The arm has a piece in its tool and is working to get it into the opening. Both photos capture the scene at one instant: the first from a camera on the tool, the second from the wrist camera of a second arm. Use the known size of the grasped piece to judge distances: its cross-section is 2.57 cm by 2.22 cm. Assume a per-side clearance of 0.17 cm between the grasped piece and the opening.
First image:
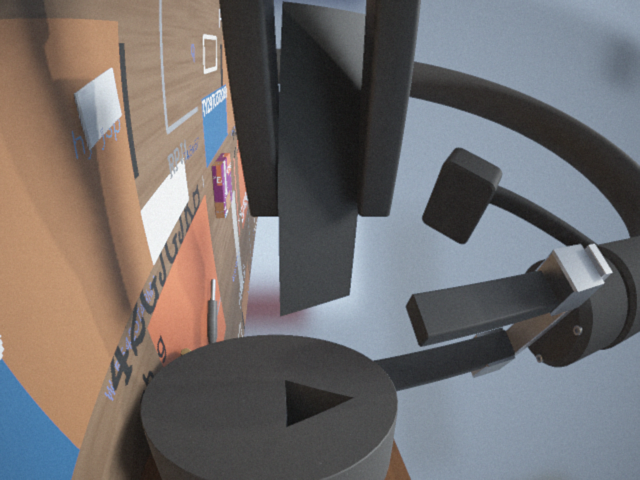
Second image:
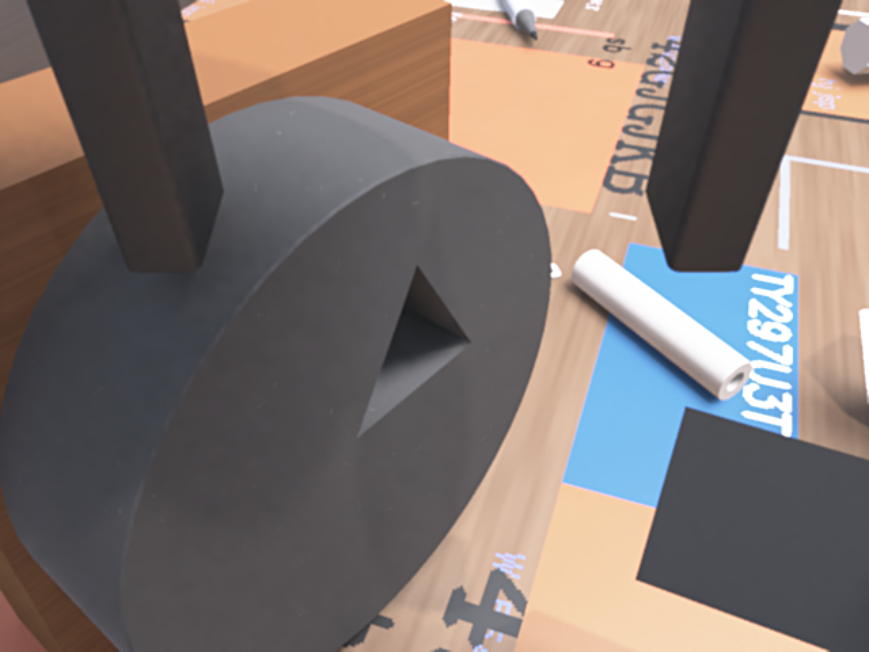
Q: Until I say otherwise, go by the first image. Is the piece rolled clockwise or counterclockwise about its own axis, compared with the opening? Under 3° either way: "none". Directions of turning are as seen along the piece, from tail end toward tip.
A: clockwise

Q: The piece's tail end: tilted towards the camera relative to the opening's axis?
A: yes

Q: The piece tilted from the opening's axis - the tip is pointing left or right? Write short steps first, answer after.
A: Tip at (305, 293)
50 mm back along its center line: (310, 143)
If it were straight, that would be at (305, 141)
The difference has a component of 4.9 px right
At about 3.38 px/mm, that's 4.9 / 3.38 = 1.4 mm
Its tail end leans asin(1.4 / 50) = 2° that way, so its tip points left
Final answer: left

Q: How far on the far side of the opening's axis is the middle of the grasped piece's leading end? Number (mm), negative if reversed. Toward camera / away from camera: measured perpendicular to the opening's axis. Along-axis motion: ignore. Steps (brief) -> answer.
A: The first image: tip at (305, 293), opening at (308, 400)
The second image: tip at (663, 482), opening at (417, 349)
Let g be the gap along the axis, d the offset away from the first image's camera, and s the offset to the right in the first image
s ≈ -0.4 mm
In the first image it looks 35.5 mm out along the axis: 0.8 g + 0.61 d = 35.5
In the second image it looks 41.1 mm out along the axis: 0.88 g - 0.33 d - 0.35 s = 41.1
Solving: g = 45.8 mm, d = -1.9 mm
Final answer: -1.9
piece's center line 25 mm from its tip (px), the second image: (845, 541)
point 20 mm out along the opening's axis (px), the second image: (511, 404)
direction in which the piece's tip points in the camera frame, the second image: [-0.91, -0.26, 0.32]
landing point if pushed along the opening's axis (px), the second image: (424, 346)
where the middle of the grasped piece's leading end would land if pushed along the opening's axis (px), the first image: (307, 403)

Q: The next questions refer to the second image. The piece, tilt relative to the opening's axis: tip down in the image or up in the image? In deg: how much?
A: down, 12°

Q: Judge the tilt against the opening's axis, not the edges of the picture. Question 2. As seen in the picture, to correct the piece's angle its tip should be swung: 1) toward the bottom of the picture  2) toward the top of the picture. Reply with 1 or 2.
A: 2

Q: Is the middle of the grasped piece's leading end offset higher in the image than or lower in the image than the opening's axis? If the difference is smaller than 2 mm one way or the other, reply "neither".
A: neither

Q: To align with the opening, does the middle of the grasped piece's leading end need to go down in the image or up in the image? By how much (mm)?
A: down, 1.1 mm
